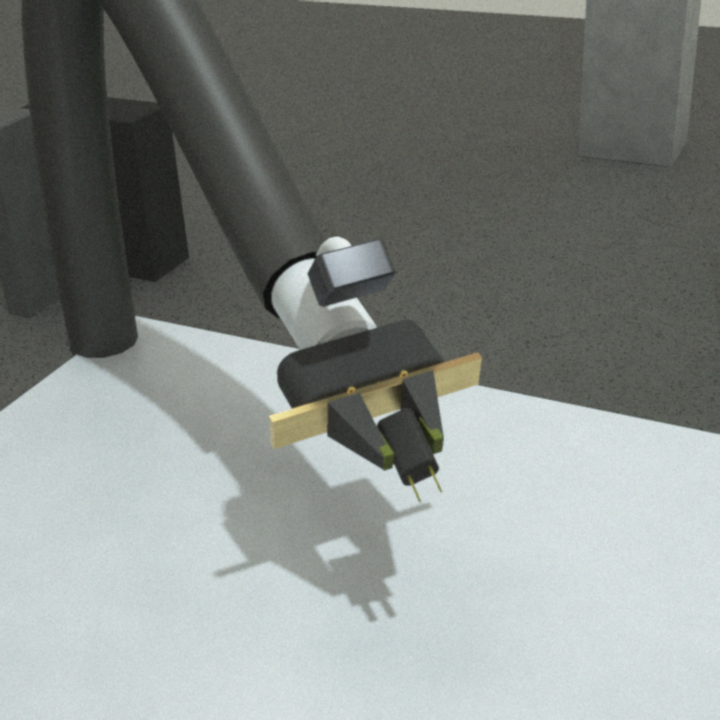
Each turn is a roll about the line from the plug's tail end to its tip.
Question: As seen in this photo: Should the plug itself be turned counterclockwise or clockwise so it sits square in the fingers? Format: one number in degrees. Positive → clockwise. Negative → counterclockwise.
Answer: 19.8

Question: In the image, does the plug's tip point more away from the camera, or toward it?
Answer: toward

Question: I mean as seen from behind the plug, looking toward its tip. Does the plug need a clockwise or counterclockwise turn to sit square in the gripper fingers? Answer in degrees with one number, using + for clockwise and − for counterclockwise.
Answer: -19.8
